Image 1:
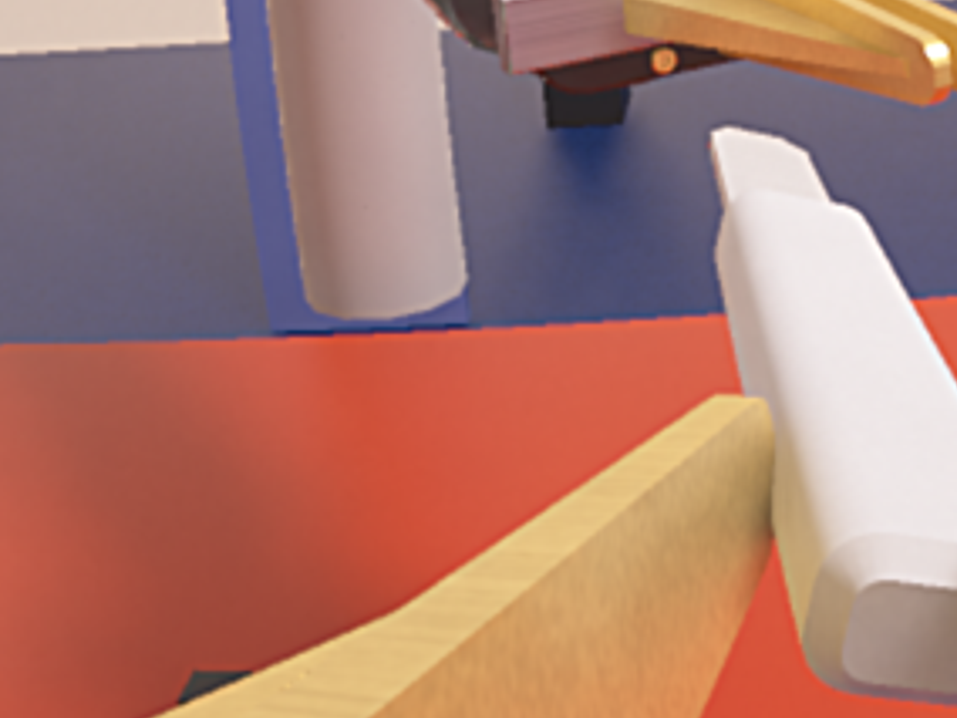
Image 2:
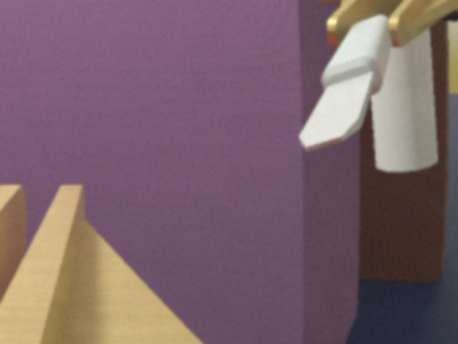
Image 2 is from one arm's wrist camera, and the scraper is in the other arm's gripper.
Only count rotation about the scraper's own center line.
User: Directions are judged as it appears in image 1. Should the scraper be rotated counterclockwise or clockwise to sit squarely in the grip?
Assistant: counterclockwise

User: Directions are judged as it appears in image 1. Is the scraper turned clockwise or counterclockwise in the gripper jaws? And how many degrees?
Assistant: 16° clockwise

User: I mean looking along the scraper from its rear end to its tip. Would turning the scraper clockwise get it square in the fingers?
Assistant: no

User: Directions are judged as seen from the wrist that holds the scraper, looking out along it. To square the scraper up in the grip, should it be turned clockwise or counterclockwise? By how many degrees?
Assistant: 16° counterclockwise
